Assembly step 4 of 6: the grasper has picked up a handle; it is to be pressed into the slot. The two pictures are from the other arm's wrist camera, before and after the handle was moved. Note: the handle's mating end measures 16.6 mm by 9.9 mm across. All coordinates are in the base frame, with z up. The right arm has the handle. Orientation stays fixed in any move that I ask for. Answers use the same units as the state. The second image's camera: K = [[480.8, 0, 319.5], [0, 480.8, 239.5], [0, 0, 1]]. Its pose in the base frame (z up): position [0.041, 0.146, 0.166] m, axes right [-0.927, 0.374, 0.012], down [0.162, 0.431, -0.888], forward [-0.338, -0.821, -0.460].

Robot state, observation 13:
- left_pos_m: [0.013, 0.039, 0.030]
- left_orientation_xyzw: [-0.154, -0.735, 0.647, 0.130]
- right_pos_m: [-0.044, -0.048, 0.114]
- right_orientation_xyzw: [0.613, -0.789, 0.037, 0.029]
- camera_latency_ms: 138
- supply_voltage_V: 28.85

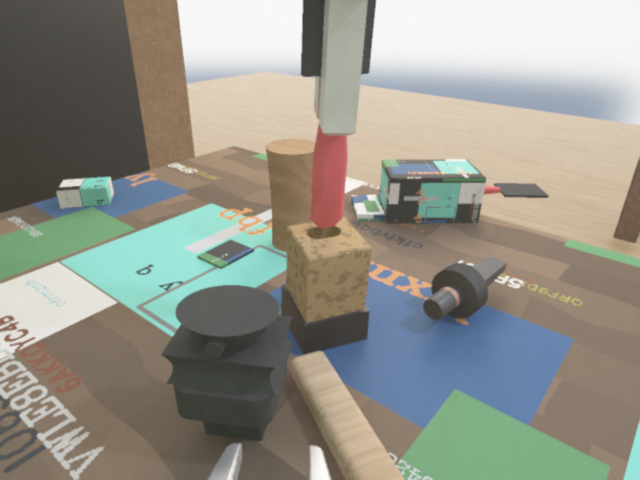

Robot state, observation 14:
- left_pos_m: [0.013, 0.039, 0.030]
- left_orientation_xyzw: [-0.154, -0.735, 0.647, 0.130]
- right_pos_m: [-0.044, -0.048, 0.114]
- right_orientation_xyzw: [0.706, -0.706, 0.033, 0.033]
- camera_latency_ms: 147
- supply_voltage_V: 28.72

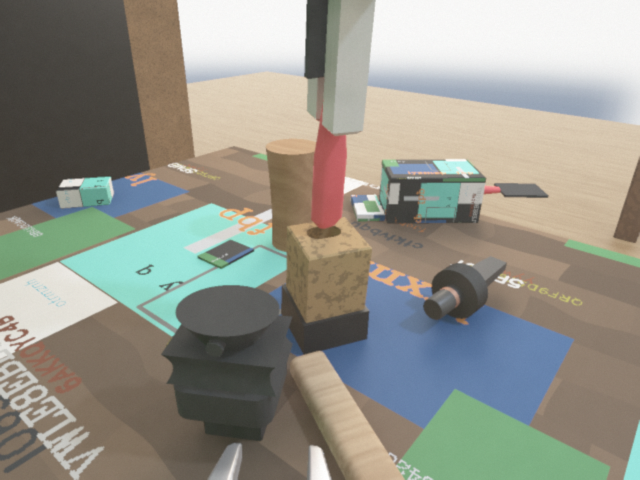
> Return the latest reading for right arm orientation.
[0.706, -0.706, 0.033, 0.033]
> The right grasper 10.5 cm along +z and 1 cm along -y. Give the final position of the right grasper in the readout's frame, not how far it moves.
[-0.044, -0.058, 0.219]
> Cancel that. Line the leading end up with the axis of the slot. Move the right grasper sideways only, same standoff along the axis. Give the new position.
[-0.043, -0.047, 0.114]
